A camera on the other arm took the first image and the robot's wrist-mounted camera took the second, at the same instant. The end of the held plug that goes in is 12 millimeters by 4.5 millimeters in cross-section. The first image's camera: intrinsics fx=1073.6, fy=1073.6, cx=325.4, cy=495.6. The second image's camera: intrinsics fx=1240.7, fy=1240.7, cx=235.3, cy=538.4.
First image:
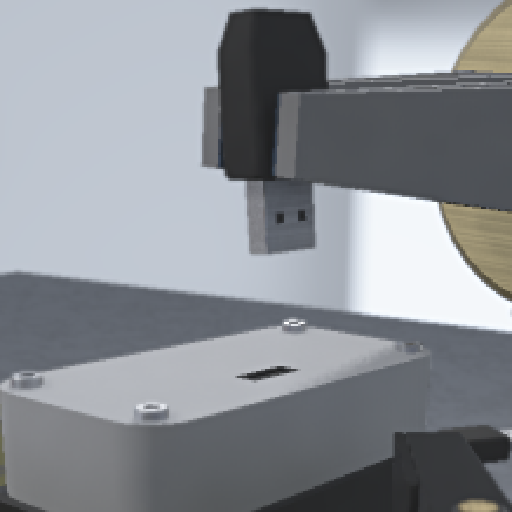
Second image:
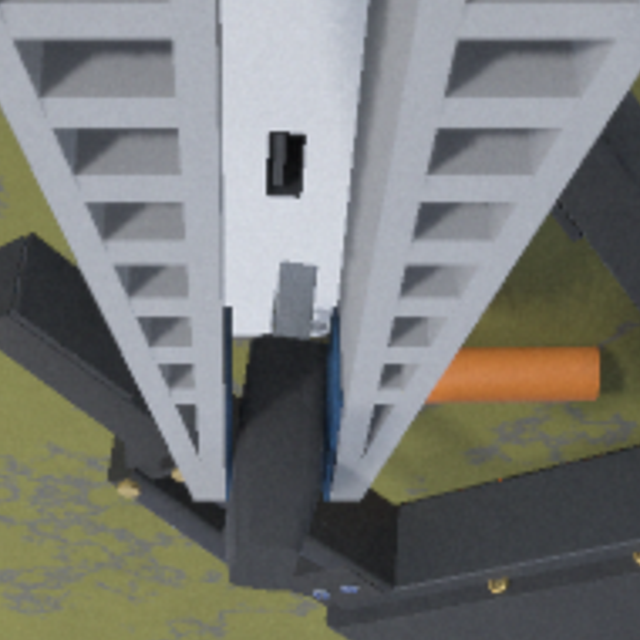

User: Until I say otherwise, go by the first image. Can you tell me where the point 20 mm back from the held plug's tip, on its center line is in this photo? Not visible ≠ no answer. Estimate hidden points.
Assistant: (276,126)

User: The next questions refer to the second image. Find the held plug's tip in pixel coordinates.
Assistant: (293,290)

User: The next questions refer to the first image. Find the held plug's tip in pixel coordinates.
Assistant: (283,251)

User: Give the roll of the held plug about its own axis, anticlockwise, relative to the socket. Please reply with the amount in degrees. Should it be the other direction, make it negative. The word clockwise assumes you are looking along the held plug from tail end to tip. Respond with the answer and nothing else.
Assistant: -5

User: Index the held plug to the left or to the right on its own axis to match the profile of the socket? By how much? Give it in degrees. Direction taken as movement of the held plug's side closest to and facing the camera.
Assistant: right, 5 degrees

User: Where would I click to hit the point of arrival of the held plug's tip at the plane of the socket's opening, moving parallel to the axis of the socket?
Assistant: (281,373)

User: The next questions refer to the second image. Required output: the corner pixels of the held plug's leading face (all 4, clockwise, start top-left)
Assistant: (280,259), (318,264), (305,319), (270,314)

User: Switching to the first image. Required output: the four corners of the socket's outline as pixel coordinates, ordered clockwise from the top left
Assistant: (233,376), (280,365), (301,370), (255,381)

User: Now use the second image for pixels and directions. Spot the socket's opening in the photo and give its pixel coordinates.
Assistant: (285,165)

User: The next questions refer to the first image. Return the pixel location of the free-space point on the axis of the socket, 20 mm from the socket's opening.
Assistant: (269,258)

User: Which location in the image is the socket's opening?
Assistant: (268,373)

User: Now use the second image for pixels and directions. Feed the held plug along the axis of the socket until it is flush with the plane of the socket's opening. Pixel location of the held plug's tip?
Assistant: (297,157)

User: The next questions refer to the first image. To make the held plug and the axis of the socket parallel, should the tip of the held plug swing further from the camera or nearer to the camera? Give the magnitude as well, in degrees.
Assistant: further, 1 degree

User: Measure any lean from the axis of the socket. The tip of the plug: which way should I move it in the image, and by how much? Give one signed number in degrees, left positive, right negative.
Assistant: 4°

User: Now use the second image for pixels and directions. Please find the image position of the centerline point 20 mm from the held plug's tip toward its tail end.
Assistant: (278,433)

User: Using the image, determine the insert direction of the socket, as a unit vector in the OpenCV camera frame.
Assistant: [0.05, -0.91, 0.42]

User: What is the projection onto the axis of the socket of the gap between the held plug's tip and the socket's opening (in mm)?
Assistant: 21.2 mm

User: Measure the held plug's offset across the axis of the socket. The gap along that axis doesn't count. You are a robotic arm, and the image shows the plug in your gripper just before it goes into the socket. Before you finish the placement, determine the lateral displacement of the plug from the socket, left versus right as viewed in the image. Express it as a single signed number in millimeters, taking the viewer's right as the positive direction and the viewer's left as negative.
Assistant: +1.6 mm

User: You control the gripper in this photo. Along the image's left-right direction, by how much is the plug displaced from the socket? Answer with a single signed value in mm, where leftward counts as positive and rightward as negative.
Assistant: -1.6 mm
